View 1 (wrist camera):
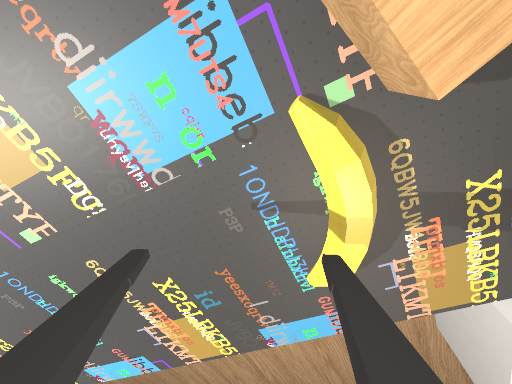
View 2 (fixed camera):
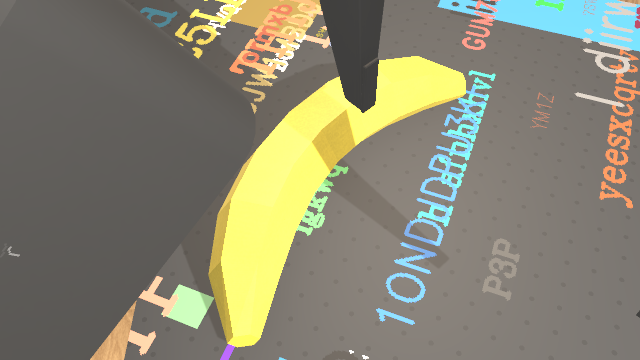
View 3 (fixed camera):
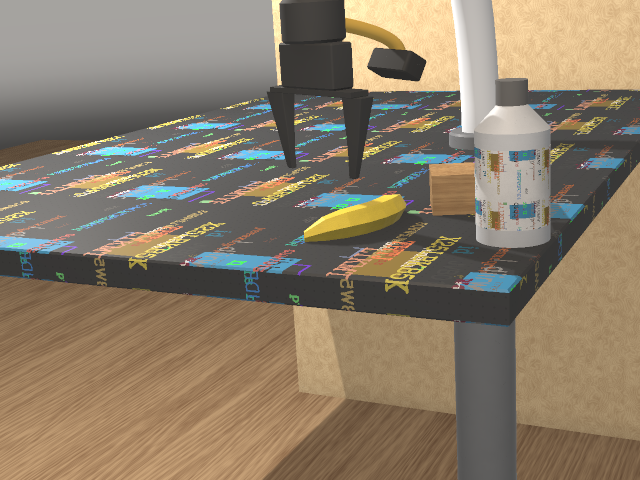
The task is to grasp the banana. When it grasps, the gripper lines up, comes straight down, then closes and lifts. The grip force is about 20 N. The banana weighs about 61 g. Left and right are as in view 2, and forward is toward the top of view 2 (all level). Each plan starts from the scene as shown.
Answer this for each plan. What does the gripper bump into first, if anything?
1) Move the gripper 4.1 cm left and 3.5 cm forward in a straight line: Nothing
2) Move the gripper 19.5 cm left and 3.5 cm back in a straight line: Nothing
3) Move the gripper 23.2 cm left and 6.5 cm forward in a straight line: The bottle
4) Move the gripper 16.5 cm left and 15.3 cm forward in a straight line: Nothing
